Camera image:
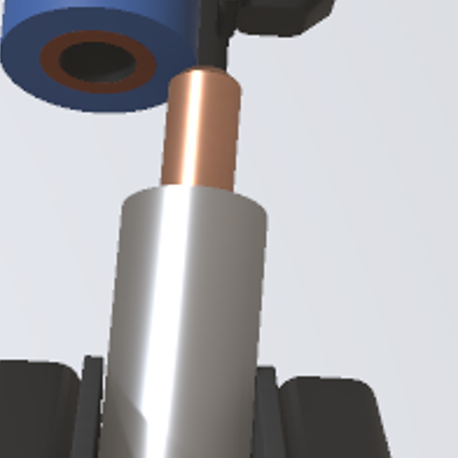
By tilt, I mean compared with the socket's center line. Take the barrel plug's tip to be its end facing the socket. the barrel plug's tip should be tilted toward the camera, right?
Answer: no

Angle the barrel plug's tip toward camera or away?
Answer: away

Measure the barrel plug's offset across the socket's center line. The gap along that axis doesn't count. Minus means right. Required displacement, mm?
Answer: 8.2 mm

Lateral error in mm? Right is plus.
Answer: 8.2 mm
